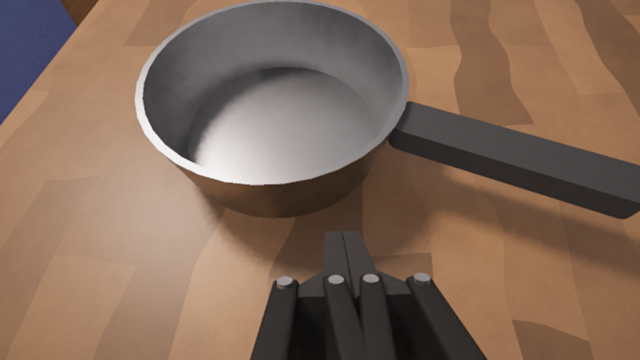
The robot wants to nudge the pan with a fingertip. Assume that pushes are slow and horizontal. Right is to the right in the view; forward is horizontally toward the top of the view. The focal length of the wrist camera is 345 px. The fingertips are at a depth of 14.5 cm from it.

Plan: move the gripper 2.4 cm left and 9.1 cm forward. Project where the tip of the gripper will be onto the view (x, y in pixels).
(293, 101)

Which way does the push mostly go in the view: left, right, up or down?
up

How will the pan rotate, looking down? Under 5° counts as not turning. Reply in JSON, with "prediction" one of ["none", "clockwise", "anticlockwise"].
{"prediction": "none"}

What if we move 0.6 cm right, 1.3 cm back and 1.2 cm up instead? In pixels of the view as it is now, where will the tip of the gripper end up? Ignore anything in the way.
(362, 278)

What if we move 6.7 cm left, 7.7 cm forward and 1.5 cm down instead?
(220, 139)
